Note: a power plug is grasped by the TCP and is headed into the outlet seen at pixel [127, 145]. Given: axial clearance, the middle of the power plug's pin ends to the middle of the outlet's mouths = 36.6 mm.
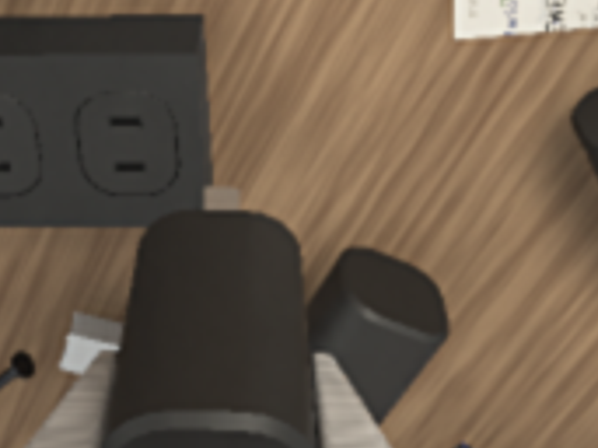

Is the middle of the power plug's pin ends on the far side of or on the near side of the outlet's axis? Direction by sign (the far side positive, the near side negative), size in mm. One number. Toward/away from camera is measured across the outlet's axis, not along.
-13.4
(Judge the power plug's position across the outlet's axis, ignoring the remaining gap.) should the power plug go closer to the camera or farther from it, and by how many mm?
farther from the camera, 13.4 mm
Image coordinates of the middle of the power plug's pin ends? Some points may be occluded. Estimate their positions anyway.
[222, 218]
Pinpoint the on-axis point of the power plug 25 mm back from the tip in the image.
[217, 312]
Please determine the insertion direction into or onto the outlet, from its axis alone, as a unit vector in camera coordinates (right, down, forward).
[0.04, -0.45, 0.89]
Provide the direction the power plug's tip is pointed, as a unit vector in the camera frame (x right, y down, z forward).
[0.02, -0.42, 0.91]
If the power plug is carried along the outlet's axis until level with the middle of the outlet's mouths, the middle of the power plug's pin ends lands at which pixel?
[232, 114]
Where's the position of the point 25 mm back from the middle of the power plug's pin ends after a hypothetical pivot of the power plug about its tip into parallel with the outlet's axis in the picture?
[213, 315]
